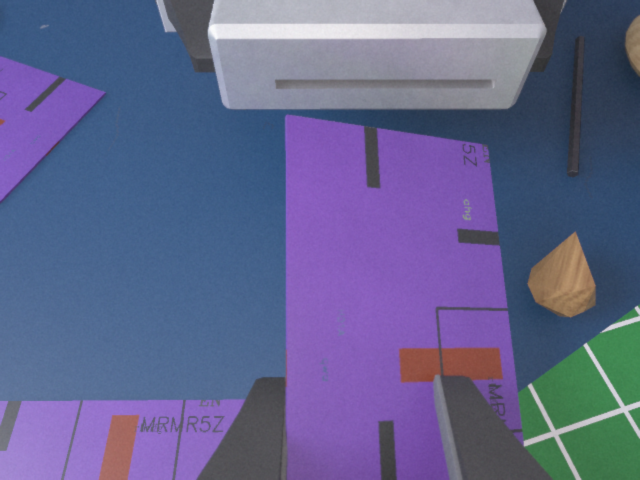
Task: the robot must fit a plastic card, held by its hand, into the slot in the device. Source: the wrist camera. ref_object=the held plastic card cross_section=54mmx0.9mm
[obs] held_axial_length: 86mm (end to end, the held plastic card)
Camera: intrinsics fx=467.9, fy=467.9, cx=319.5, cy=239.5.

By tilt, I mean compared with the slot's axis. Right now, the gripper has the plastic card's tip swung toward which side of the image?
Right

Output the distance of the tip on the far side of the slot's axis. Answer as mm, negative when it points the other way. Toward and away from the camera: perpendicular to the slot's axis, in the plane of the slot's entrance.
4

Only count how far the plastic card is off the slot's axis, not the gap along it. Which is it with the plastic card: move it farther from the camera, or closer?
Move it closer to the camera, 4 mm.

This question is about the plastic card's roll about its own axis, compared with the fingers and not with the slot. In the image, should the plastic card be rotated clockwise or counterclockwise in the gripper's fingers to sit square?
counterclockwise

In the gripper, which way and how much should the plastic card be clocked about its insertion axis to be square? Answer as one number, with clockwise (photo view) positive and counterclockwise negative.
-18.1°

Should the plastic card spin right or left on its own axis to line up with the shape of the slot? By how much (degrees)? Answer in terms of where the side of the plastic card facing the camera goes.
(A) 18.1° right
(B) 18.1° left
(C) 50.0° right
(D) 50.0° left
B

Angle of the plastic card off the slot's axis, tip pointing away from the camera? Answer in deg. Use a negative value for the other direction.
-18.4

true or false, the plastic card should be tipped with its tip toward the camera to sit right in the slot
false
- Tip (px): (393, 131)
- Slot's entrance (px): (385, 84)
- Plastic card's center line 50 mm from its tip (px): (407, 340)
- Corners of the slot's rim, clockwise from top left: (274, 79), (497, 79), (493, 88), (275, 88)
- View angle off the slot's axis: 38.8°
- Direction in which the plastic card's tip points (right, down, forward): [-0.02, -0.97, 0.26]
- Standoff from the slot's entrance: 13 mm
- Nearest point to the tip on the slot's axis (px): (390, 120)
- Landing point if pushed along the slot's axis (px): (388, 94)
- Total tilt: 18.7°
